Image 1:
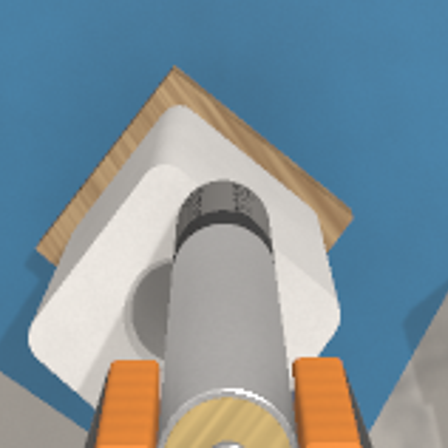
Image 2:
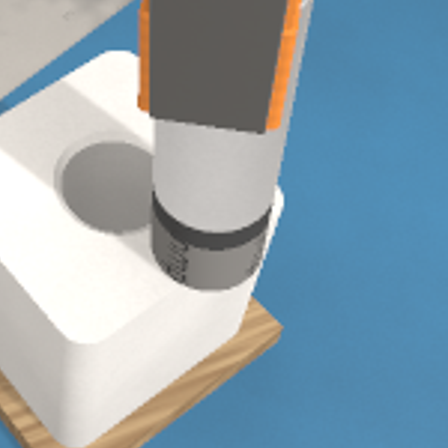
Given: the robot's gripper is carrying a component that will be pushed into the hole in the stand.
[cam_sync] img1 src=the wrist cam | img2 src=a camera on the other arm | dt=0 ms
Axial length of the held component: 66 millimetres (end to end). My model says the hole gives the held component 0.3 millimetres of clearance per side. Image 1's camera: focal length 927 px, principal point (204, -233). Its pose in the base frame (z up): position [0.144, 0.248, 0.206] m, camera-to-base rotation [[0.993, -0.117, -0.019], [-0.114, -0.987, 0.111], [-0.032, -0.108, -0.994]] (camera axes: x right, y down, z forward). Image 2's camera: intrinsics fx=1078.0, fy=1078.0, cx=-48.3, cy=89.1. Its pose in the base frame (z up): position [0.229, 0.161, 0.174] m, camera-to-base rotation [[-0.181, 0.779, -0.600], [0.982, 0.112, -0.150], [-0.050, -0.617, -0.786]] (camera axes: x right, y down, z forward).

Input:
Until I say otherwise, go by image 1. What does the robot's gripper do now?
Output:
Swing the component's tail end 4 degrees toward the camera, pivoting on its tip. Shift the component 7.1 mm left and 17.6 mm away from the camera. Then slide it straight in.
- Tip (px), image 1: (223, 226)
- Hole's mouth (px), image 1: (179, 315)
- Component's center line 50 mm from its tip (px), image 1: (226, 389)
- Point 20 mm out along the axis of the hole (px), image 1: (172, 370)
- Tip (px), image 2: (206, 242)
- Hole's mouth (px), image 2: (115, 180)
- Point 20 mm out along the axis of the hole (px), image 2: (124, 112)
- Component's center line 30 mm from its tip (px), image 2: (218, 138)
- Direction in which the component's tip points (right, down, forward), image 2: [0.13, 0.61, 0.78]
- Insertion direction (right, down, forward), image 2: [0.05, 0.62, 0.79]
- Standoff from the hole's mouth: 0.8 mm
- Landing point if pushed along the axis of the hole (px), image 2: (205, 245)
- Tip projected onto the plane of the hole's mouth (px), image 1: (223, 225)
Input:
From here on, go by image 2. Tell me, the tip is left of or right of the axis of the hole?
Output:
Right
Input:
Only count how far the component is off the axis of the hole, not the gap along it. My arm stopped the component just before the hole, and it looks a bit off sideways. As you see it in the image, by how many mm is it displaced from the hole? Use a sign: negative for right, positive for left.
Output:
-16.7 mm
